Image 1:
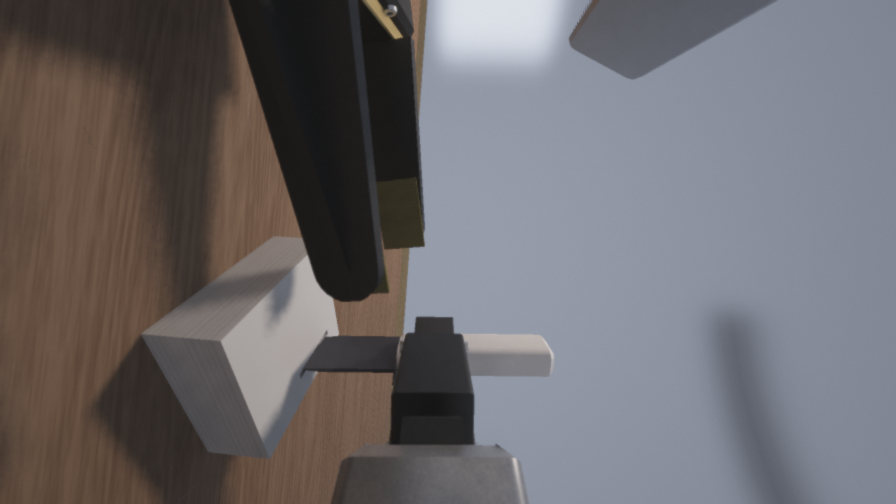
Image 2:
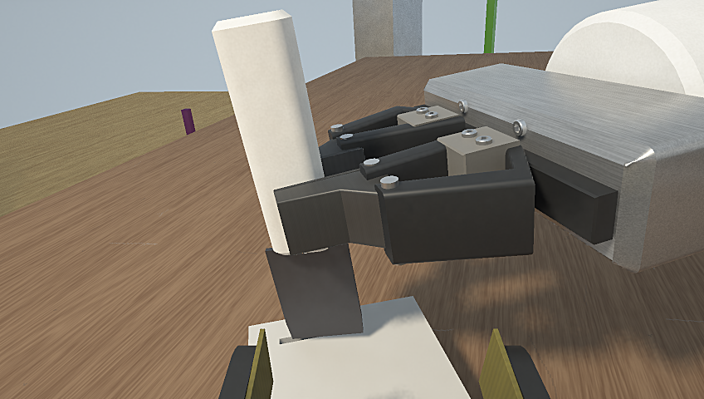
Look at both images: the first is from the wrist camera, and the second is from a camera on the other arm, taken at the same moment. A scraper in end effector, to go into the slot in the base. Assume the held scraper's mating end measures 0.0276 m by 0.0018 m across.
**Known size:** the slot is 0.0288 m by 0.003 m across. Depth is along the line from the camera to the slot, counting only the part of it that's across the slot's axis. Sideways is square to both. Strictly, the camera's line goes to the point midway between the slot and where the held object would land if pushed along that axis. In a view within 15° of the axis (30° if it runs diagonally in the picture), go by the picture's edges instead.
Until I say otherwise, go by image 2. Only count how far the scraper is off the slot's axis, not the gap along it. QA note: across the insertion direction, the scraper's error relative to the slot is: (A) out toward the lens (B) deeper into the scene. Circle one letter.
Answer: A

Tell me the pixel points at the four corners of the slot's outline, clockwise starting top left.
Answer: (279, 338), (353, 324), (355, 329), (279, 344)

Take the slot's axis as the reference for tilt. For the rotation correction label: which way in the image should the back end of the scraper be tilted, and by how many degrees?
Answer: Right, 6°

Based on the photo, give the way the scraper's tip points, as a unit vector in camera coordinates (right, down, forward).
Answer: [0.16, 0.89, 0.43]

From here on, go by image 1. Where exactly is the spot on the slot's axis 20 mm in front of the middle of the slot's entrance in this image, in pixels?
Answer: (355, 356)

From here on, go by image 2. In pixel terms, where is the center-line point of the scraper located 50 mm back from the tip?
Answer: (298, 215)

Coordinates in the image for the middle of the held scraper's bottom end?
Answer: (327, 335)

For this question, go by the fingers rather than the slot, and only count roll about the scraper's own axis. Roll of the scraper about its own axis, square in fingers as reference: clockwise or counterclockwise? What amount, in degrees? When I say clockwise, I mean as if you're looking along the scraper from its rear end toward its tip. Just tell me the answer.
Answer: Clockwise, 18°

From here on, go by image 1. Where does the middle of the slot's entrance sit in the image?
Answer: (314, 352)

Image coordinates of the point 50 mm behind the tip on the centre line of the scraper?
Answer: (422, 353)

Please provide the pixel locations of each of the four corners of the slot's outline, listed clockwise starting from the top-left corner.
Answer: (327, 329), (327, 333), (300, 379), (299, 374)

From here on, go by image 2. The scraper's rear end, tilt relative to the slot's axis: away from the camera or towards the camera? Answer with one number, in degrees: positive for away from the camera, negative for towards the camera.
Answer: 0

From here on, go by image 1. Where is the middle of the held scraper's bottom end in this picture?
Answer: (314, 352)

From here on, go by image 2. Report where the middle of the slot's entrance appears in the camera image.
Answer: (317, 334)

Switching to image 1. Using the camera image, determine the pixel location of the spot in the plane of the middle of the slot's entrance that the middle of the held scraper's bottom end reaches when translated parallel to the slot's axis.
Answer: (310, 351)

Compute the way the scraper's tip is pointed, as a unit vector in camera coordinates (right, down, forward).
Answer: [-1.00, -0.02, -0.02]

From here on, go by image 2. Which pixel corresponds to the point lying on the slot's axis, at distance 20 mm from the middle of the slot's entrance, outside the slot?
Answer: (312, 290)

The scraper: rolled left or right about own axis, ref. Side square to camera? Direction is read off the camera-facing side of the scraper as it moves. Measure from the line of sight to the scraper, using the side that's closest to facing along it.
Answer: Left

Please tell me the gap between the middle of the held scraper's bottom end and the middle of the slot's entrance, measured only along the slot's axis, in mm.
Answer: 2.3 mm

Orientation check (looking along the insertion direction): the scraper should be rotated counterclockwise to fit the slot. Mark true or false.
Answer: True

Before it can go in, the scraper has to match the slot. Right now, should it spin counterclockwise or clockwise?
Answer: counterclockwise

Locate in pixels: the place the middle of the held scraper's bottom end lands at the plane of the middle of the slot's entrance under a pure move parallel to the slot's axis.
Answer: (328, 340)

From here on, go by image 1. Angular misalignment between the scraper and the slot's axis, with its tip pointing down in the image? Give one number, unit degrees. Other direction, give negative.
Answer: 4

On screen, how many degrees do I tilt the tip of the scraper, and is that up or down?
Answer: 4°, up
